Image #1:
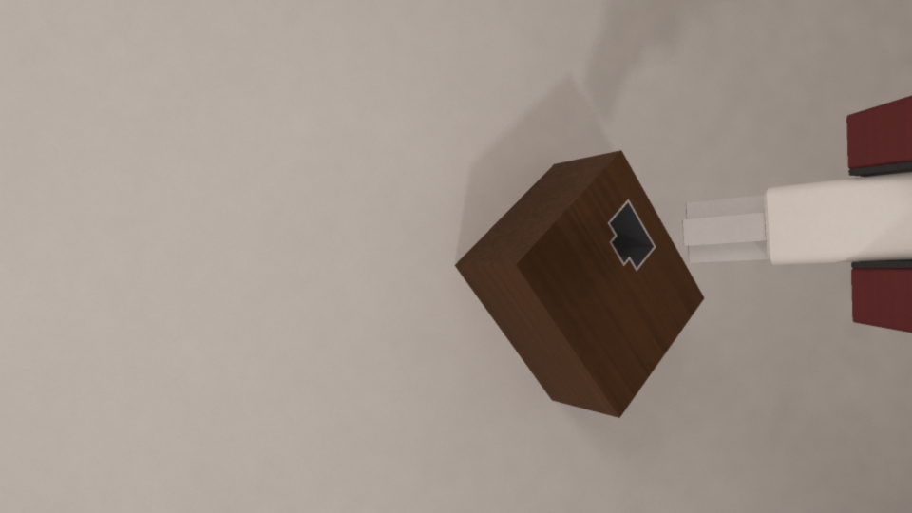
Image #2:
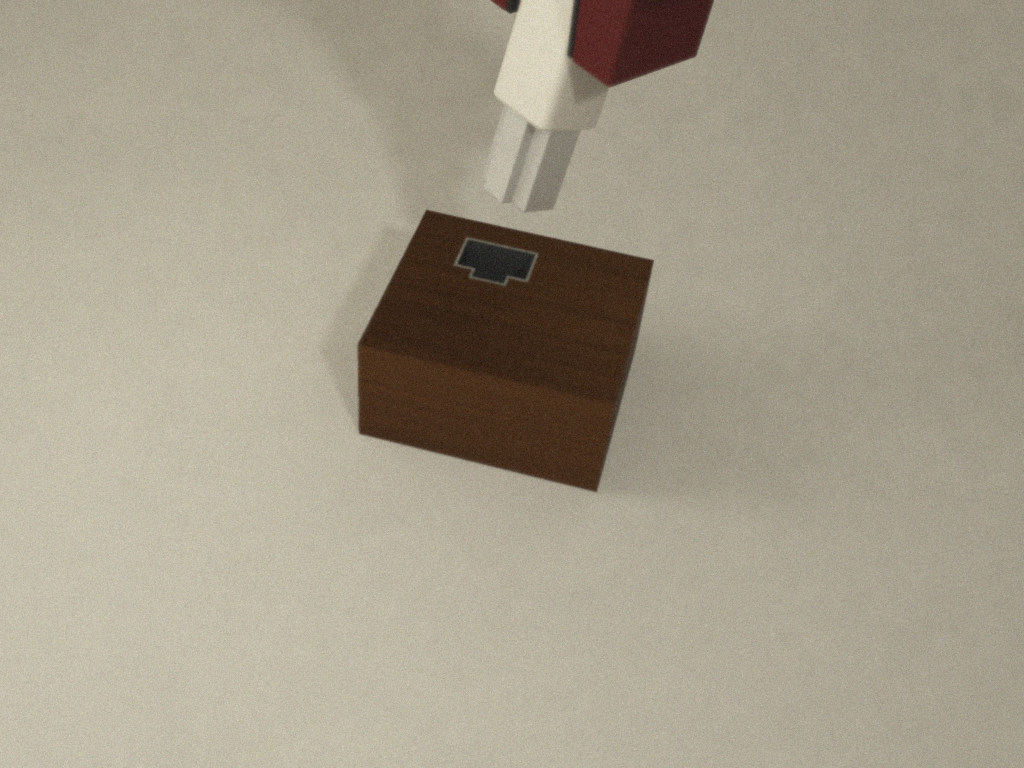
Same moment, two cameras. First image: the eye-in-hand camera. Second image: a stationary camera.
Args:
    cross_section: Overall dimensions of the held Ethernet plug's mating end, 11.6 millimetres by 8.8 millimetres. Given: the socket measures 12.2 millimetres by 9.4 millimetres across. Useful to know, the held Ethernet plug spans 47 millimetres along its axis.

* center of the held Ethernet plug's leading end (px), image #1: x=693, y=233
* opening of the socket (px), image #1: x=632, y=235
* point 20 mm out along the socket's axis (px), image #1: x=715, y=230
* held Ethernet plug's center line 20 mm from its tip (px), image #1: x=805, y=224
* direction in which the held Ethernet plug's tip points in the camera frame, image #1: [-0.76, 0.05, 0.65]
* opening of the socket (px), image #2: x=496, y=259
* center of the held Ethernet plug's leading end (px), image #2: x=517, y=194
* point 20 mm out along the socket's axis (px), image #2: x=505, y=164
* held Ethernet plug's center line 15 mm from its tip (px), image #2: x=543, y=112
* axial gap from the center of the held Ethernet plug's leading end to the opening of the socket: 13 mm
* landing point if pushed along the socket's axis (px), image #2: x=511, y=254
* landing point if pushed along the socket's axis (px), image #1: x=641, y=236
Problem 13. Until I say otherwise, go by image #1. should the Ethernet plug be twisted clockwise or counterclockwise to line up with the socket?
counterclockwise
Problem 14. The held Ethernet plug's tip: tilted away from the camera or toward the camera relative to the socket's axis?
toward
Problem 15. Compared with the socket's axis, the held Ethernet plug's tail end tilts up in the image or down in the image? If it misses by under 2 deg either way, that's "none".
none
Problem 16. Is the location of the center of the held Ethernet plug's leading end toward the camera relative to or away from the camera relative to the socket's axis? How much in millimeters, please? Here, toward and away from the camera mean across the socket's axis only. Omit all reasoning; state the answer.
away, 3 mm
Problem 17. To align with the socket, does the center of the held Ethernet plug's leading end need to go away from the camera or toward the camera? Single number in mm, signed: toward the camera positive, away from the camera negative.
3
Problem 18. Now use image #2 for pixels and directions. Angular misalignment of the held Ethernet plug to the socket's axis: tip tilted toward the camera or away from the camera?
toward
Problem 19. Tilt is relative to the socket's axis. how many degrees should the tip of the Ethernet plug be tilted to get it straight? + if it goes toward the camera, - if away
-12.2°
